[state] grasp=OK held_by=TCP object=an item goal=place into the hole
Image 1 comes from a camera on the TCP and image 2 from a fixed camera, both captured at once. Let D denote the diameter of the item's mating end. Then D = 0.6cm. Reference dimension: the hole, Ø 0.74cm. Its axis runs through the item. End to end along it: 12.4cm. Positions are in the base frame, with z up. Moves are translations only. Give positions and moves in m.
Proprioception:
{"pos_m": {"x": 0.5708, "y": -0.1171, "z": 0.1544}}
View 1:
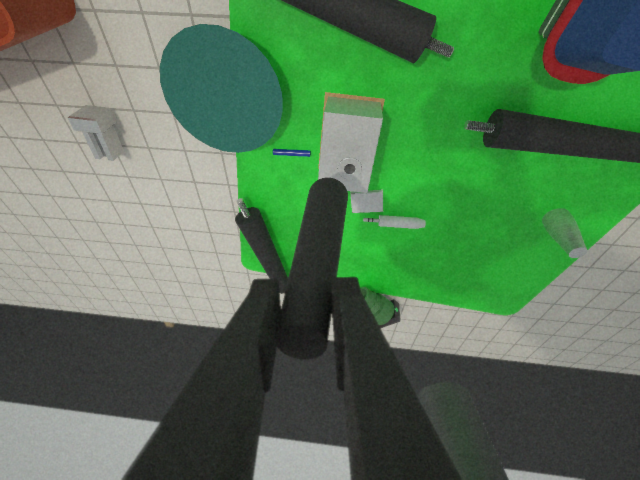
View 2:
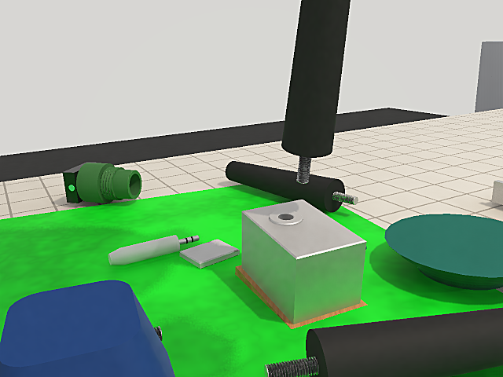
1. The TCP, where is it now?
{"x": 0.5708, "y": -0.1171, "z": 0.1544}
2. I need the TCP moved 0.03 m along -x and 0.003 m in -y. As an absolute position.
{"x": 0.5408, "y": -0.1201, "z": 0.1544}
